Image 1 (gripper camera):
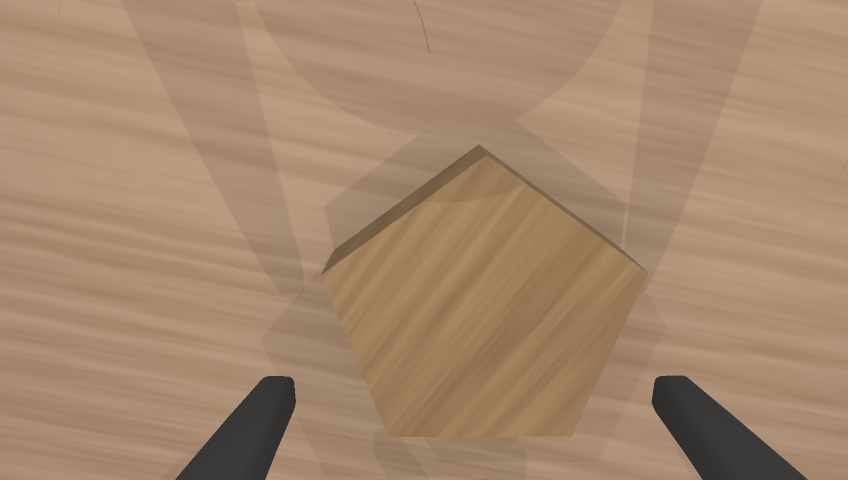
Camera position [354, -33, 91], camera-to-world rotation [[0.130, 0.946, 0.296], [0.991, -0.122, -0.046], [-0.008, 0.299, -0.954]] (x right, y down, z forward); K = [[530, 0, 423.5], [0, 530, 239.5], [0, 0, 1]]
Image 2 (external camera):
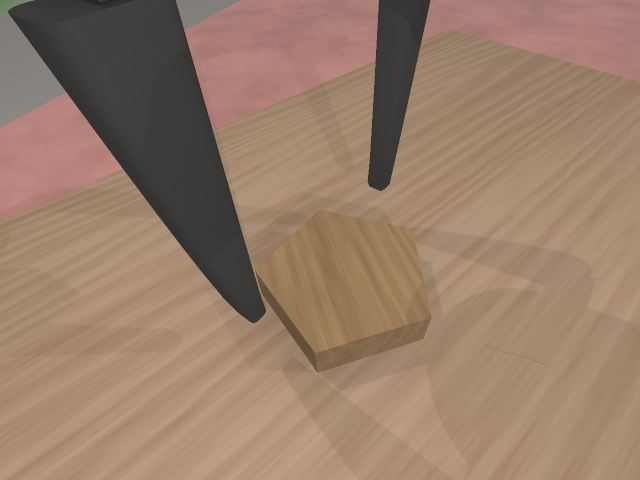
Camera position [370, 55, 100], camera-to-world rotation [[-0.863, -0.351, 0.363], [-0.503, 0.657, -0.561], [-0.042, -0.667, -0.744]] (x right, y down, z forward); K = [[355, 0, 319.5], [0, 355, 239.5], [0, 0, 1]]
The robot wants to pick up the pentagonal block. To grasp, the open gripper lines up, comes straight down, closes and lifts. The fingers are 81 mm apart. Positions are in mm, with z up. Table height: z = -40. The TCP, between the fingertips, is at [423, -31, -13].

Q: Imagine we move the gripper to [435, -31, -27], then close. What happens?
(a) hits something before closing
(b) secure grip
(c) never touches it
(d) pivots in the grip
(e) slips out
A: b
